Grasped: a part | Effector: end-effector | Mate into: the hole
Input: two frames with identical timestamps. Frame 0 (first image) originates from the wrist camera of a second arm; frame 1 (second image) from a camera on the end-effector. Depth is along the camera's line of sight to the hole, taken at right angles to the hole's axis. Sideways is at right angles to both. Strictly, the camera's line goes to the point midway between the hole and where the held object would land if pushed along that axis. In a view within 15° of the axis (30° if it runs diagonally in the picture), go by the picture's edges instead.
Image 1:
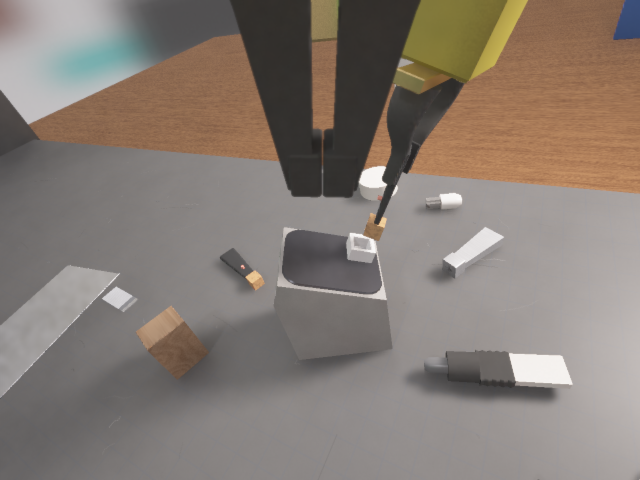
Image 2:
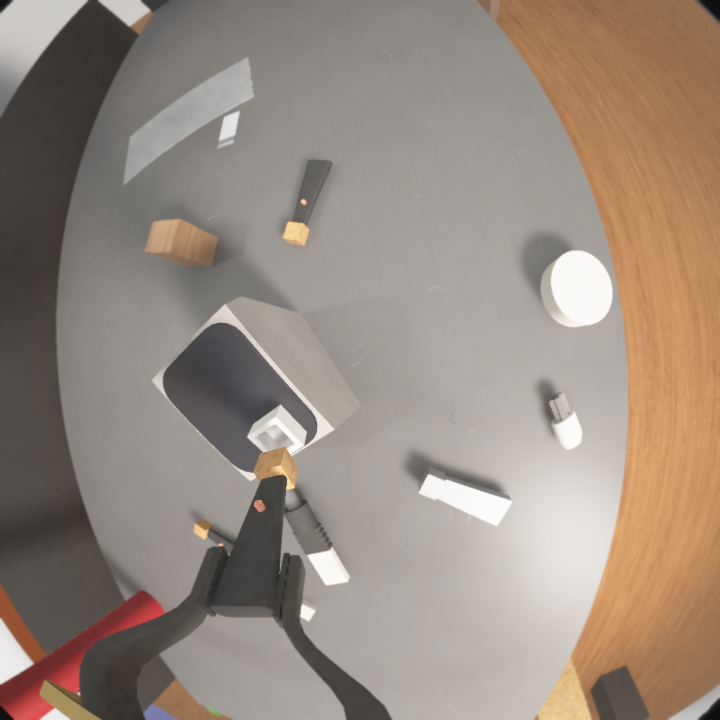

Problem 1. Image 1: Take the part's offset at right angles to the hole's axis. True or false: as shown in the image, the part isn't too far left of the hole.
True
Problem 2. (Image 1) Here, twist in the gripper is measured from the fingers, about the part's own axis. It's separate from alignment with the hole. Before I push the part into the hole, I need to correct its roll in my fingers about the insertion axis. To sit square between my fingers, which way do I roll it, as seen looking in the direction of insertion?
Clockwise
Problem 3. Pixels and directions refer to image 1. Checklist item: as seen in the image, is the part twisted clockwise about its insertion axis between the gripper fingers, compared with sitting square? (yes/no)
No
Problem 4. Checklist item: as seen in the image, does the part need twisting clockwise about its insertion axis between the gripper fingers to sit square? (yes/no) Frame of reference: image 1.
Yes
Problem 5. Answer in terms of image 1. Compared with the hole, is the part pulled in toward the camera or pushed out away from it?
Pushed out
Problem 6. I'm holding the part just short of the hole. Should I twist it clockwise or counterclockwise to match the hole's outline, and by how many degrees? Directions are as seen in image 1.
Counterclockwise, 17 degrees.
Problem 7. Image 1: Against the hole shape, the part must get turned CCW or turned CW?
CCW
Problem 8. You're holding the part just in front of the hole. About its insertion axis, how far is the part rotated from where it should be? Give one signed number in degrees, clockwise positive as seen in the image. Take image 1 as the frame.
+17°
